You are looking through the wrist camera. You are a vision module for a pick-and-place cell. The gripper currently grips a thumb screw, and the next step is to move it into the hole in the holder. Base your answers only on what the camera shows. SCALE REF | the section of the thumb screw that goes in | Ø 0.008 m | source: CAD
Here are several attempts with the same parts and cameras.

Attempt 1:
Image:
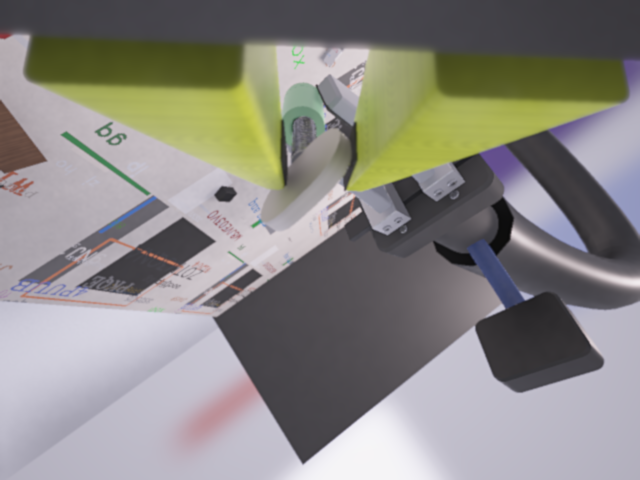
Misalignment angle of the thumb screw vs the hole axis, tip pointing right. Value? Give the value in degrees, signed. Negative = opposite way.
0.0

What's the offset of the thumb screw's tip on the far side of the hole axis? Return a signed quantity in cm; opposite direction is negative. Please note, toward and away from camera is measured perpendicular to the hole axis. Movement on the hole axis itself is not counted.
-0.19

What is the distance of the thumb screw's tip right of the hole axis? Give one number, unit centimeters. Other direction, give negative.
0.07

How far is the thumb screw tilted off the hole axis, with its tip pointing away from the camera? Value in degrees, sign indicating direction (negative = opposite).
3.5
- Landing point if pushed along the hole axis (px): (304, 123)
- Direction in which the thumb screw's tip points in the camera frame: [-0.03, -0.65, 0.76]

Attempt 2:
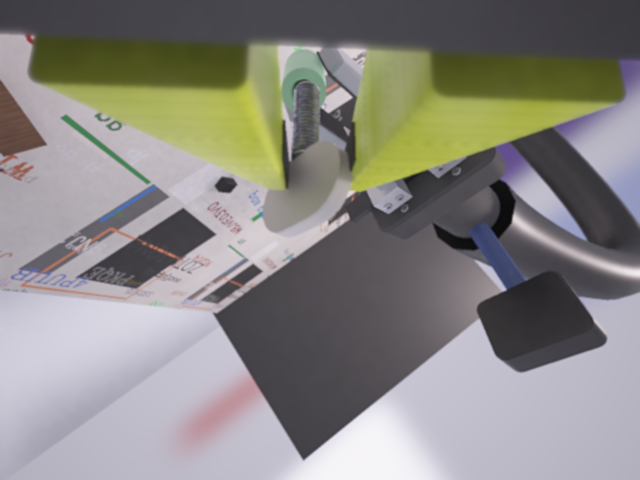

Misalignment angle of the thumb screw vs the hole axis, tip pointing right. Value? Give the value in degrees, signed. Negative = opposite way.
1.3

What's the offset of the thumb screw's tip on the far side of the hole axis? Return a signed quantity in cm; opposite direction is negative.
-0.50

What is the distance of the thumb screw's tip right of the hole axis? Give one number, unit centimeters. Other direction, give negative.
0.11

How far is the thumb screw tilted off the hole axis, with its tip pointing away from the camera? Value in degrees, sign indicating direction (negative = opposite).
-21.4
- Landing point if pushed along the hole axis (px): (307, 77)
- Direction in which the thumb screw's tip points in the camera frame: [0.01, -0.91, 0.42]

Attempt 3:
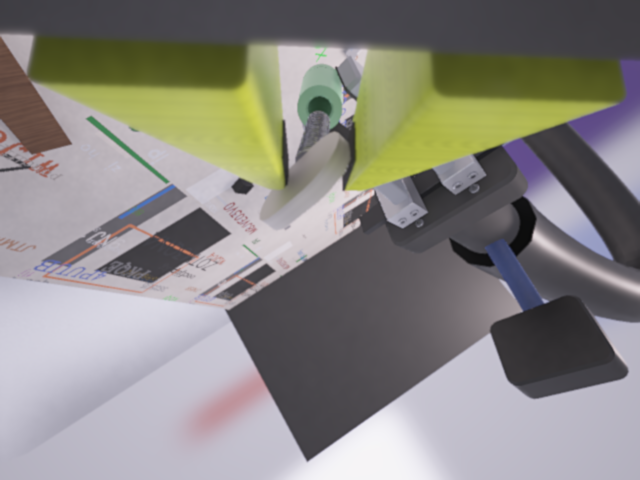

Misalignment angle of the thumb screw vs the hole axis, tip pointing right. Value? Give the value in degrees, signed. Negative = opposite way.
4.3

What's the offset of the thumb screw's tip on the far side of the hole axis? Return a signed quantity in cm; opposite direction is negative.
0.22

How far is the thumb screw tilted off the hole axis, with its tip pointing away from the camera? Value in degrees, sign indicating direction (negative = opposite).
-0.4
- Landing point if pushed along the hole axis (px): (319, 115)
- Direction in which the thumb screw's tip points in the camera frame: [0.11, -0.69, 0.71]

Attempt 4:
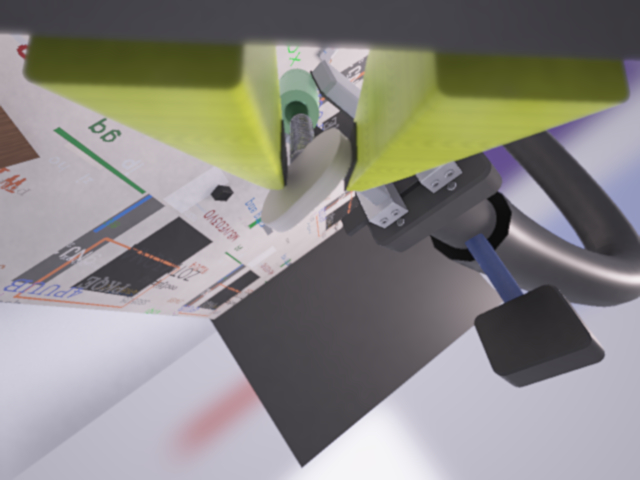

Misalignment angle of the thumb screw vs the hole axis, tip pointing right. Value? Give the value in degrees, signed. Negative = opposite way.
-1.3

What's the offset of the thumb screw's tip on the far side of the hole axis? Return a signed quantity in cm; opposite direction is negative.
0.21

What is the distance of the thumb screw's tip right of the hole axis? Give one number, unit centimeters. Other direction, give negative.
0.18

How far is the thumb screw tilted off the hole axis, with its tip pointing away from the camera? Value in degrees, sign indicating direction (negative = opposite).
1.7
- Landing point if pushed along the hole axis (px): (301, 120)
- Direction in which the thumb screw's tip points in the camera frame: [-0.06, -0.67, 0.74]

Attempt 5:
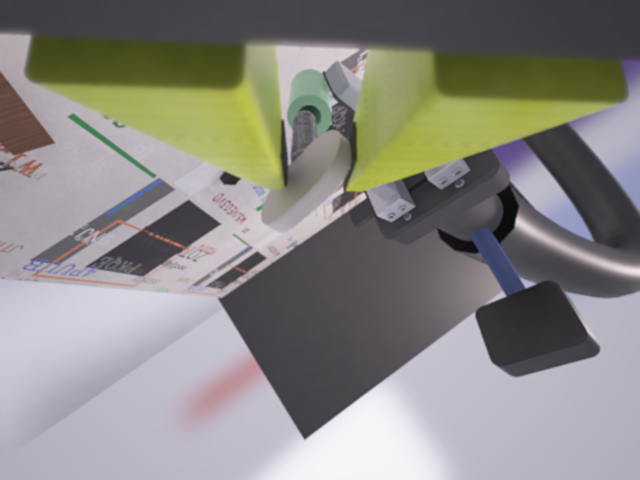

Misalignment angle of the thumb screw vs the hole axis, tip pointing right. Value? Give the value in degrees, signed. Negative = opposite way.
-0.9

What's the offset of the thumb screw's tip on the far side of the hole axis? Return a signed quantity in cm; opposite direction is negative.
-0.13

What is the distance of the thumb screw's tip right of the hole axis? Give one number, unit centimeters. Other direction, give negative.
-0.16

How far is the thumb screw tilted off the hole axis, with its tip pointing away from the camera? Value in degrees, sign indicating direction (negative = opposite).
3.1
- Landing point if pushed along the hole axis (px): (305, 113)
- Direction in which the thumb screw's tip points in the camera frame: [-0.03, -0.70, 0.72]

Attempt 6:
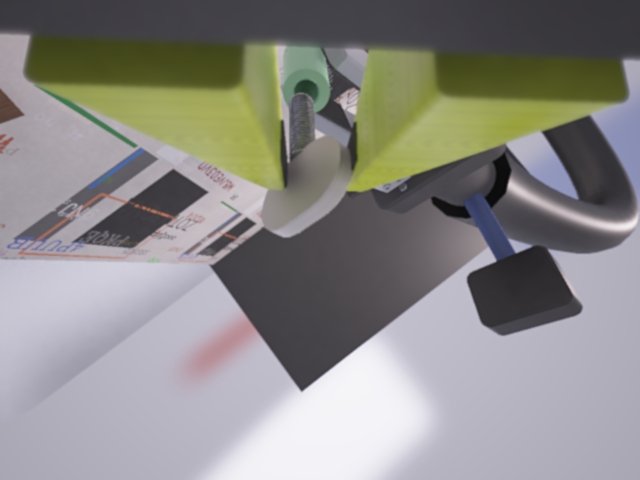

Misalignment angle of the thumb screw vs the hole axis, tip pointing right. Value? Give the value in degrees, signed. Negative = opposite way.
0.7

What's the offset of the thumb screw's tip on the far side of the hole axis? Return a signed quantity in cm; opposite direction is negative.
-0.03

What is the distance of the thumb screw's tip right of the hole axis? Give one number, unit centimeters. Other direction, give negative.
-0.19

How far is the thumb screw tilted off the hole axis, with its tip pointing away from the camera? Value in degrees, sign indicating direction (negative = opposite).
-2.4
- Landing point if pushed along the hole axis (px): (300, 92)
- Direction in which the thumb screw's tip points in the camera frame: [-0.05, -0.83, 0.55]

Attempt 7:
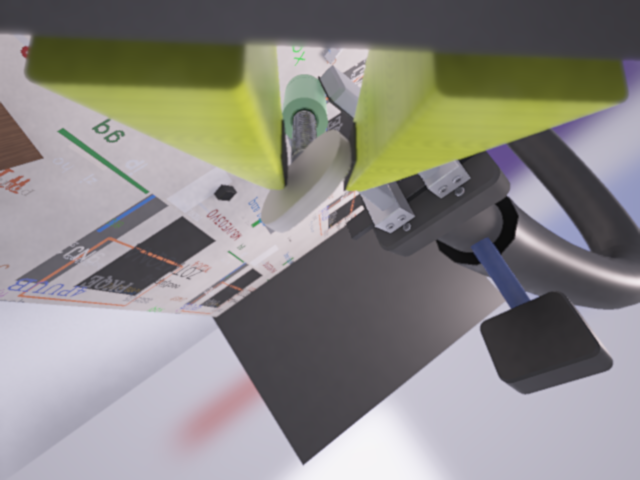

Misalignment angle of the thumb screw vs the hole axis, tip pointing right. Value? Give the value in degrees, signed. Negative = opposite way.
0.0

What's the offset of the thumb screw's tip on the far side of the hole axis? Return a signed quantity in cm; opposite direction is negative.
0.00

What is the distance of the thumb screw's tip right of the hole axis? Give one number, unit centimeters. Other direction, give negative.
0.00

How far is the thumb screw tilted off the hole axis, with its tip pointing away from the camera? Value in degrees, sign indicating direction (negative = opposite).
0.0
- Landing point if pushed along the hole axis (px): (304, 121)
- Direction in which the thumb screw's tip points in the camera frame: [-0.03, -0.70, 0.72]
